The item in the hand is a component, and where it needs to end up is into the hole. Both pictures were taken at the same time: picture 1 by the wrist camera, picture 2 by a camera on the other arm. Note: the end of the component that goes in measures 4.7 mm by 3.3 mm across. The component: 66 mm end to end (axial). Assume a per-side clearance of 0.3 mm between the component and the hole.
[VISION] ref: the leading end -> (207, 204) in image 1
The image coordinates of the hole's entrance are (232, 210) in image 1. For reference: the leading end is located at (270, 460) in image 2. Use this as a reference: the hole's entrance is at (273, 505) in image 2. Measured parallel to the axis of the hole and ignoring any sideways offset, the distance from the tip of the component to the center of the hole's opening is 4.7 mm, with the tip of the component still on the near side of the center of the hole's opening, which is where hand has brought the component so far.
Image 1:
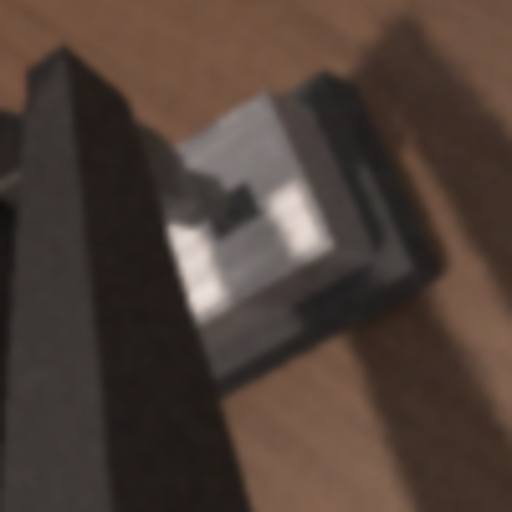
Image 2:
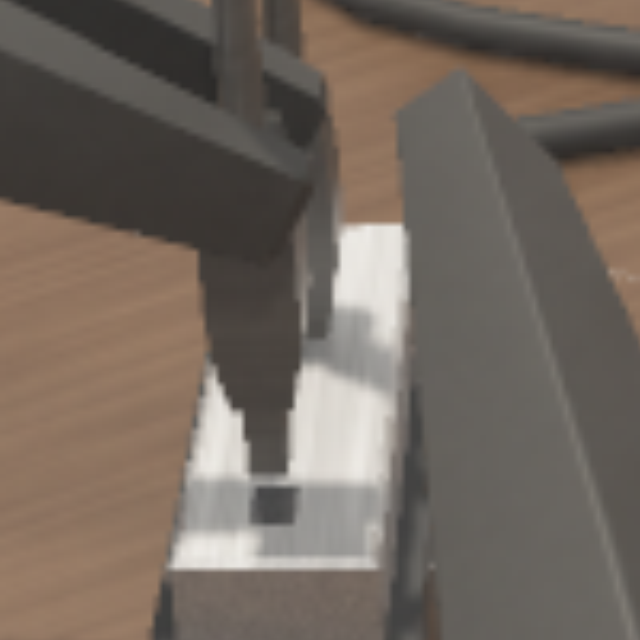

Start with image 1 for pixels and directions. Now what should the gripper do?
It's lined up and straight, so slide it straight in.
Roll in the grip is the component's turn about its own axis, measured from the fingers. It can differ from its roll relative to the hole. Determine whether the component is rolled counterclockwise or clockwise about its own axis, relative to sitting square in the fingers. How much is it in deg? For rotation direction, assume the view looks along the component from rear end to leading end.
Can't tell exactly from this view: somewhere between 14° clockwise and 15° counterclockwise. I'd look again from closer, or from another side.
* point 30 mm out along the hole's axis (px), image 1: (52, 162)
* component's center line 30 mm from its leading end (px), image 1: (20, 154)
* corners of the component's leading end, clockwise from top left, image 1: (181, 201), (220, 176), (233, 207), (193, 231)
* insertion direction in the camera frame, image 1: [0.60, 0.13, 0.79]
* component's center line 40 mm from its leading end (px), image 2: (235, 27)
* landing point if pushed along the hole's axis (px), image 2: (273, 505)
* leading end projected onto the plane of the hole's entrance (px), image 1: (232, 210)
